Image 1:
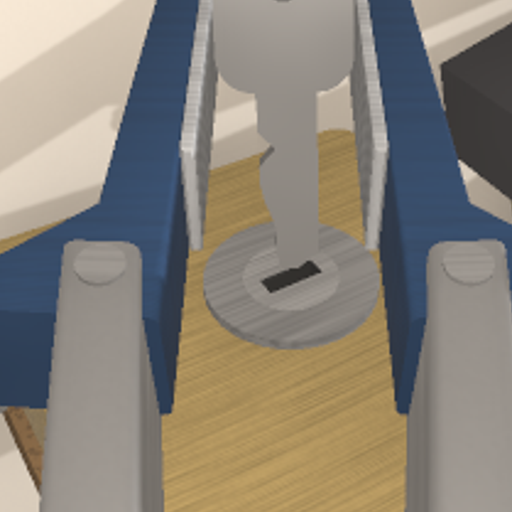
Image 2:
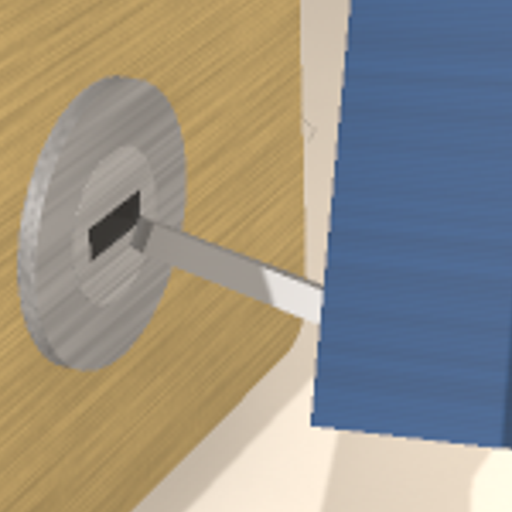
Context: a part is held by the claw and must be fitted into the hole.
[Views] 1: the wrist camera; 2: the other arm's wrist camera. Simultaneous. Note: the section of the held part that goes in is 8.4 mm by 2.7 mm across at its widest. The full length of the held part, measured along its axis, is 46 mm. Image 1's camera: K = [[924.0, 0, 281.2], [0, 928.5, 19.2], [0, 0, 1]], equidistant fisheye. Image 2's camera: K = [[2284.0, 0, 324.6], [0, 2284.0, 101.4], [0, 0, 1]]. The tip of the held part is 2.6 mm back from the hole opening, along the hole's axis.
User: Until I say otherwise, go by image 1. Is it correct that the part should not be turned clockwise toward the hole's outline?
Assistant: Yes
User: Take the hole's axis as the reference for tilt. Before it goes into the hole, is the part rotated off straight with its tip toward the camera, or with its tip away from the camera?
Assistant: It's rotated with its tip toward the camera.
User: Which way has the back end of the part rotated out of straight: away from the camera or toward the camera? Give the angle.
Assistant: Away from the camera, 9°
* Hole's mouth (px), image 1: (291, 276)
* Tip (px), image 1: (290, 262)
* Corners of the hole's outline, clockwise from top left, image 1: (259, 280), (310, 259), (322, 272), (270, 293)
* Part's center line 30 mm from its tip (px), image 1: (285, 73)
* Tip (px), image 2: (140, 232)
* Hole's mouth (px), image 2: (115, 225)
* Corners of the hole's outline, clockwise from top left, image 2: (88, 229), (139, 189), (141, 221), (90, 262)
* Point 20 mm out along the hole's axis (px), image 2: (317, 266)
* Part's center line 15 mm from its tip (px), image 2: (286, 290)
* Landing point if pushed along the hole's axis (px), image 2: (115, 227)
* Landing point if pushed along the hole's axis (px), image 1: (290, 275)
